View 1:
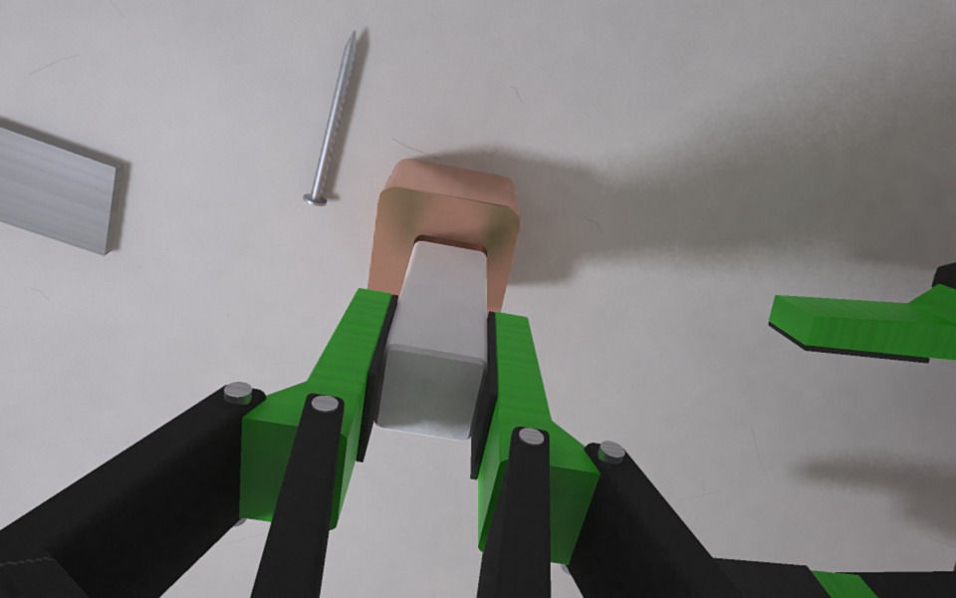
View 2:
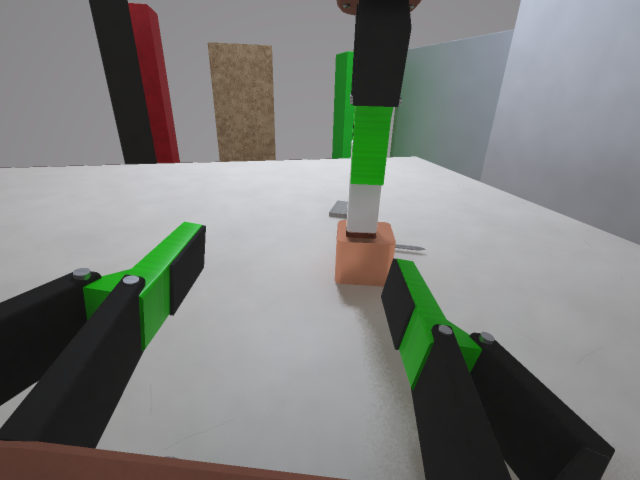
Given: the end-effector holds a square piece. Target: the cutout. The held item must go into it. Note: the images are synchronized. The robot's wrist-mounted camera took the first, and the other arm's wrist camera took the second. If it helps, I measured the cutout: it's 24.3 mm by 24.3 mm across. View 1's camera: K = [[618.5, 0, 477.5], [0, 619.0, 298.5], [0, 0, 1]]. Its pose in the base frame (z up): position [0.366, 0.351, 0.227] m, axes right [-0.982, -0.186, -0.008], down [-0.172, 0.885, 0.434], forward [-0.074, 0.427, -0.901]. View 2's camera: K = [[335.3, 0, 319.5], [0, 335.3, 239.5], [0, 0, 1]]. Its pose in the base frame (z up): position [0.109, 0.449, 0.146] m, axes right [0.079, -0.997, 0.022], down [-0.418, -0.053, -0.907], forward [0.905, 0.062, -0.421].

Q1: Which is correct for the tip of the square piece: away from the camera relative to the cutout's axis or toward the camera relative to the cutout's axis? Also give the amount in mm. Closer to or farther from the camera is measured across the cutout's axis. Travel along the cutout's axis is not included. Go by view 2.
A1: 0 mm

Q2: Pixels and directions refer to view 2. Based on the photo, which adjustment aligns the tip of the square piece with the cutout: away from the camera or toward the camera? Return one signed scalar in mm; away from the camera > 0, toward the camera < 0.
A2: 0
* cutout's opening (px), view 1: (446, 273)
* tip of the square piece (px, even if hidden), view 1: (445, 278)
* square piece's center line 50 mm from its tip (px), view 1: (434, 357)
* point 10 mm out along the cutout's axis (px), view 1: (444, 286)
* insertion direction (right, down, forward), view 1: [0.01, -0.43, 0.90]
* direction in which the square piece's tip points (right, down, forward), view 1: [0.01, -0.43, 0.90]
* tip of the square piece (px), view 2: (361, 227)
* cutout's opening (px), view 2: (360, 232)
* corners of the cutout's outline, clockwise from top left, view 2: (345, 225), (374, 227), (376, 239), (345, 237)
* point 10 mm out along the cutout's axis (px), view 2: (361, 220)
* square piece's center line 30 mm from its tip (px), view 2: (364, 191)
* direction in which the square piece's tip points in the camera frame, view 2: [-0.03, 0.91, 0.42]
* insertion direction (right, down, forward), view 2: [-0.02, 0.91, 0.42]
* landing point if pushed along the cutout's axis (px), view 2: (360, 232)
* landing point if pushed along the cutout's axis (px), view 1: (446, 273)
